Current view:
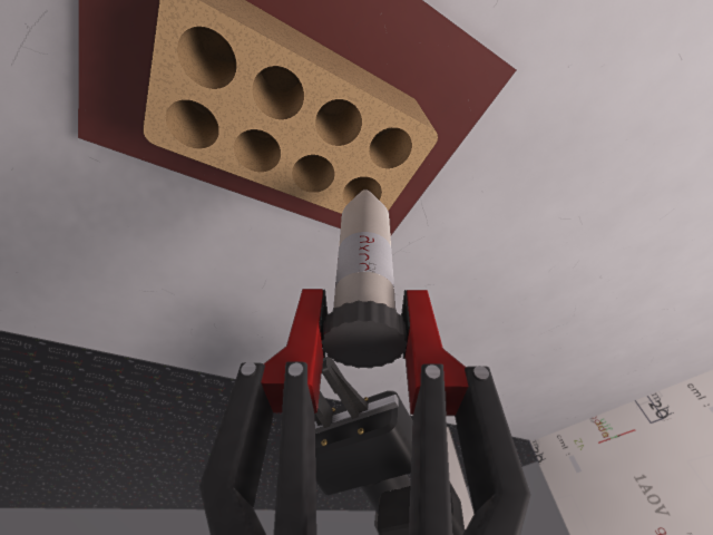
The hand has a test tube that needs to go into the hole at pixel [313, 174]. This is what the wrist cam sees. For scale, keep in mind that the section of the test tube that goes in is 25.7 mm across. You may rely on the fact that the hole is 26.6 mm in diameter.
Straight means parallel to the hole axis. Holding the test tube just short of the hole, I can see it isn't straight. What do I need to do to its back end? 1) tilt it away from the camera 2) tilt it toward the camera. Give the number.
1
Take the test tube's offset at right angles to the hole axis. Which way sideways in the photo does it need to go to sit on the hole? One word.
left
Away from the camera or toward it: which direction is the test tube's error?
Away from the camera.
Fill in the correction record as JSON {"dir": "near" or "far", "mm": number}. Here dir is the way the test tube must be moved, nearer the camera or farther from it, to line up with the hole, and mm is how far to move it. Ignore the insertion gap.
{"dir": "near", "mm": 5.0}
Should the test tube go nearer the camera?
Yes
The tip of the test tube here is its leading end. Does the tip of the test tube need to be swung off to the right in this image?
No.
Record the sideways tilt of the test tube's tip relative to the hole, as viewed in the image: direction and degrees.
Right, 8°
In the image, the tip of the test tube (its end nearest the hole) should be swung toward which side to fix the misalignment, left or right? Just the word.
left
